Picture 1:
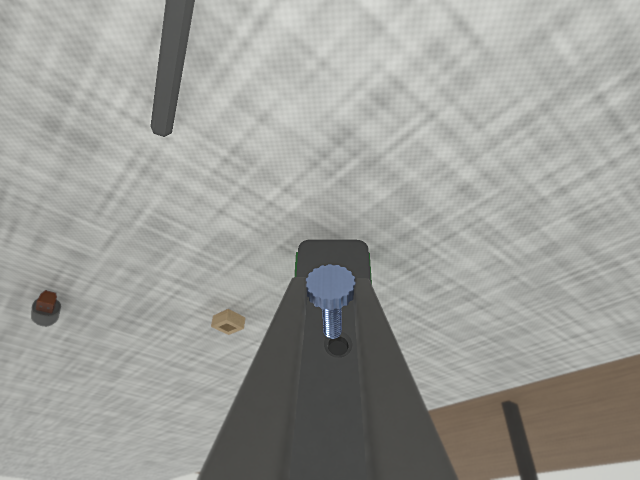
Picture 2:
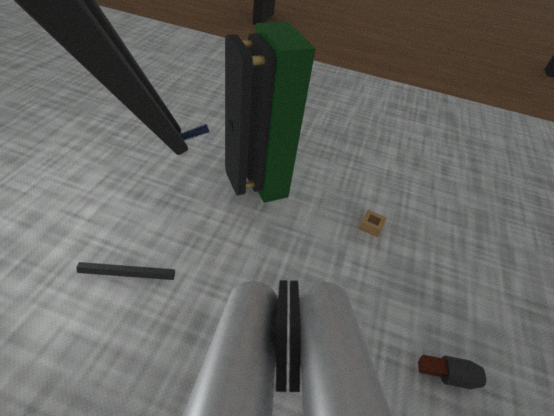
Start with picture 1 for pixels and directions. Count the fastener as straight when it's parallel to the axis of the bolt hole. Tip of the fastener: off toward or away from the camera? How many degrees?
Toward, 11.6°

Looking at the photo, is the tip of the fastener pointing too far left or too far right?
It's pointing too far right.

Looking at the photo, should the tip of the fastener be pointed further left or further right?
It should be pointed further left.

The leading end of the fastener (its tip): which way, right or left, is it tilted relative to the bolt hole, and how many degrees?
Right, 2.7°

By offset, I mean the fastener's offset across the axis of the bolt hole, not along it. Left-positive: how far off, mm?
2.0 mm

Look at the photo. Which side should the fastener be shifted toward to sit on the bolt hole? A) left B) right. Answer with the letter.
B

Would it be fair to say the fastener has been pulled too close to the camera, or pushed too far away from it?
pulled
